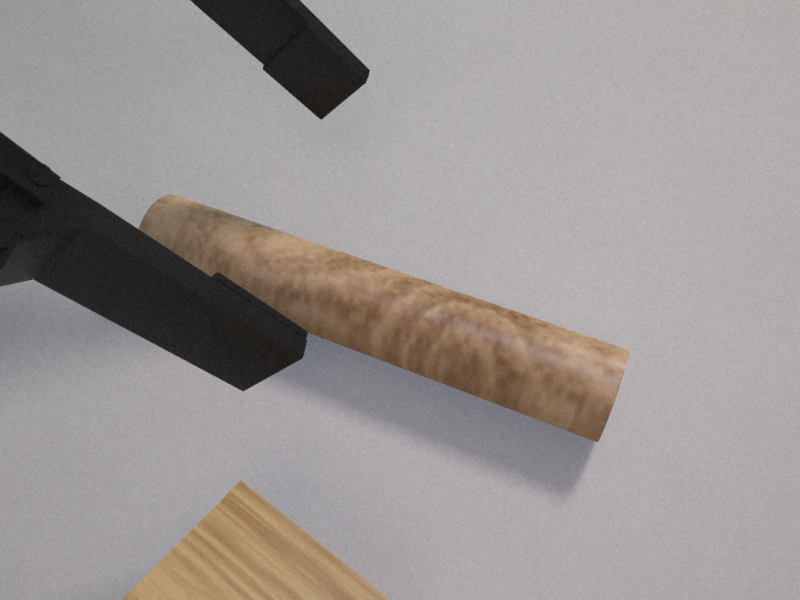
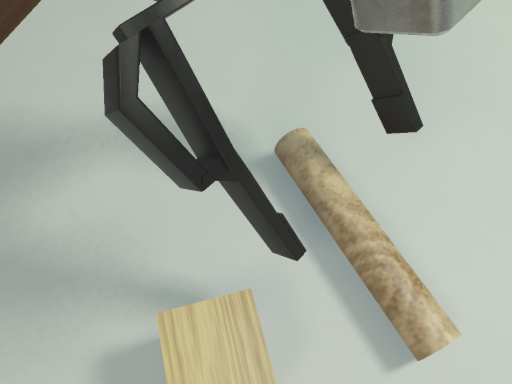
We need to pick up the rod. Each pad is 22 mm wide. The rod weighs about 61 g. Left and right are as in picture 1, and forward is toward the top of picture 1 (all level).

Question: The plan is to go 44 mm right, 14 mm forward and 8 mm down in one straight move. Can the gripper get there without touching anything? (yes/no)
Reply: yes
